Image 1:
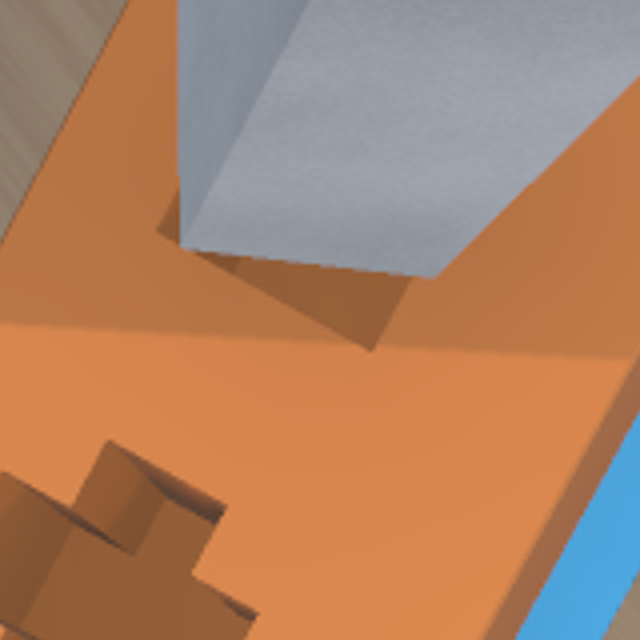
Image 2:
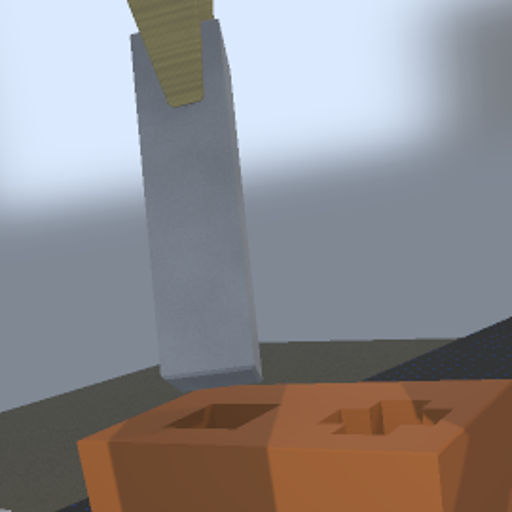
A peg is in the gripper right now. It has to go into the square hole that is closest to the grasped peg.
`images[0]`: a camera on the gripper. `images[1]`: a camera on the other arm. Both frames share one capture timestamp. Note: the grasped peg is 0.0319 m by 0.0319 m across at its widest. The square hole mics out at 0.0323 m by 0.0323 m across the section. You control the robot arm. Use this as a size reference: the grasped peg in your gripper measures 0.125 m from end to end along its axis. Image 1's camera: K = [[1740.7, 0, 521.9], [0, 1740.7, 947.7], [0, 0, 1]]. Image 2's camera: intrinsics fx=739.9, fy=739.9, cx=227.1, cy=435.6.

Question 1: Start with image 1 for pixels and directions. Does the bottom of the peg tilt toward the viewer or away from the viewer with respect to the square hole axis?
away
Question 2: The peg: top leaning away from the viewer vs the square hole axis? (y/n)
no
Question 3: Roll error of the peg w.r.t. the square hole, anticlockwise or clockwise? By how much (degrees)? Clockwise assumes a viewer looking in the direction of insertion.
anticlockwise, 29°
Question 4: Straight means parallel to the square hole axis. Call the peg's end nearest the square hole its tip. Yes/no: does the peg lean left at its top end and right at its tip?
no
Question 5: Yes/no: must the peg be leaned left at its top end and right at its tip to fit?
yes
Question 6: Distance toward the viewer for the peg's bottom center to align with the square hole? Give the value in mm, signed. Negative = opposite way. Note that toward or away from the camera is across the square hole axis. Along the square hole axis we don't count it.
1.0
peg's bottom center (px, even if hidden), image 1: (307, 133)
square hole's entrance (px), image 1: (322, 182)
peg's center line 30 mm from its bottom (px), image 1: (372, 29)
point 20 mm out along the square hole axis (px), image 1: (303, 116)
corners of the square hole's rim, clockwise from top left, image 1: (273, 9), (491, 132), (372, 353), (155, 231)
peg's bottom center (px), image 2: (214, 381)
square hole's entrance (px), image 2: (222, 415)
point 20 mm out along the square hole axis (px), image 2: (214, 361)
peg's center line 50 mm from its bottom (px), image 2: (201, 245)
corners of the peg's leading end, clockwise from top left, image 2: (165, 379), (251, 369), (259, 382), (182, 391)
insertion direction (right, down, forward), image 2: [0.16, 0.95, 0.26]
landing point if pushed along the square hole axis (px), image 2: (220, 416)
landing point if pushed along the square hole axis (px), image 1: (319, 175)
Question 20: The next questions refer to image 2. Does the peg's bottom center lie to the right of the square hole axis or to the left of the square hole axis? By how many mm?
left, 0.9 mm
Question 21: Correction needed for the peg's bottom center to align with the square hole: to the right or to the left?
right
